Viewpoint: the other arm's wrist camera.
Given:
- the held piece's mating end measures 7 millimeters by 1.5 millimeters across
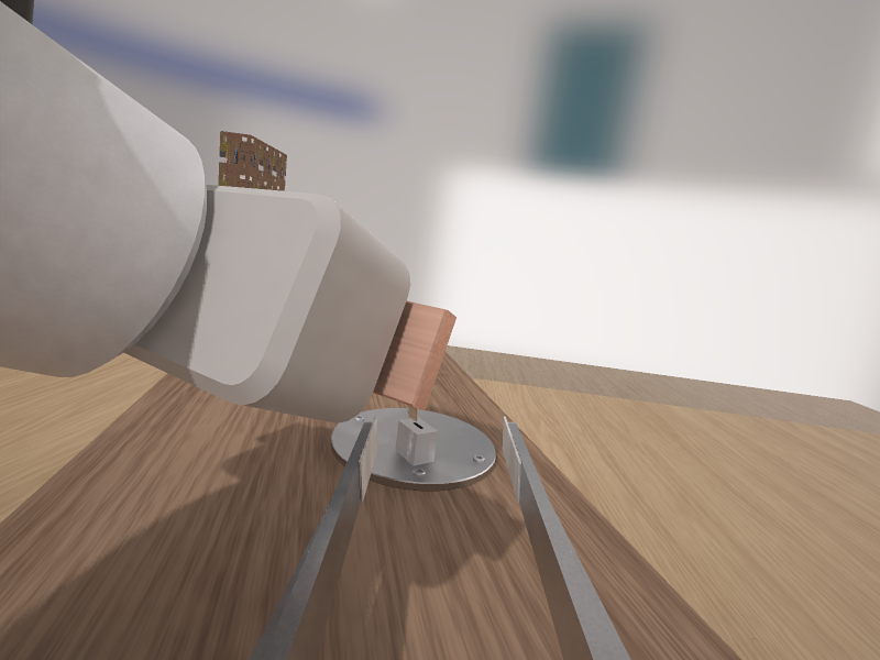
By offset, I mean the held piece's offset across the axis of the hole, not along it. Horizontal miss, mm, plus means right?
-3 mm

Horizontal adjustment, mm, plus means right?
3 mm
